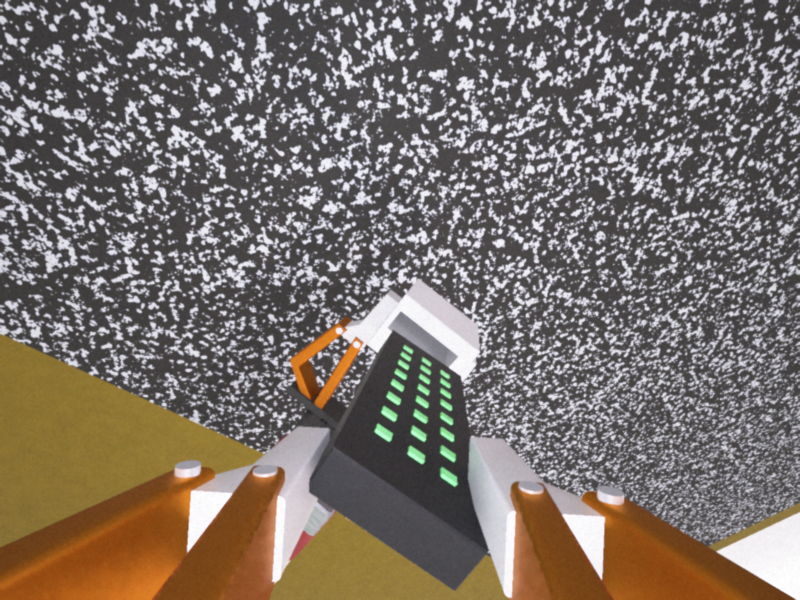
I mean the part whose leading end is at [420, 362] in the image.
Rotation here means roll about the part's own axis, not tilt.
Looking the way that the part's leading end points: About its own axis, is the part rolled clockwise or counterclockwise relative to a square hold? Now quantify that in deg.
31° clockwise
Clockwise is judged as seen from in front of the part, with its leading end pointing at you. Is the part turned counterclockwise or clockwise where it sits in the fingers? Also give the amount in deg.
31° counterclockwise
